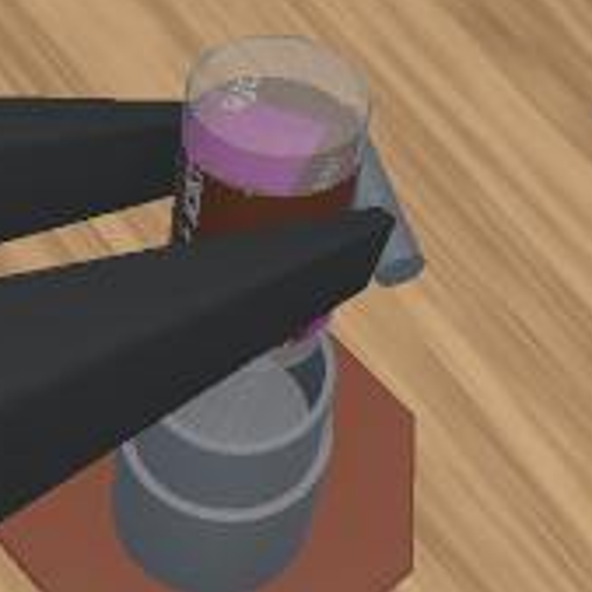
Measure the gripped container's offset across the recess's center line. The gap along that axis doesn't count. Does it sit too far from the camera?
No.
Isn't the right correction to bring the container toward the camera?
No
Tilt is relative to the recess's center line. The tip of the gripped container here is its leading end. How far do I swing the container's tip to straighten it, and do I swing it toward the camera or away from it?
13.8°, away from the camera
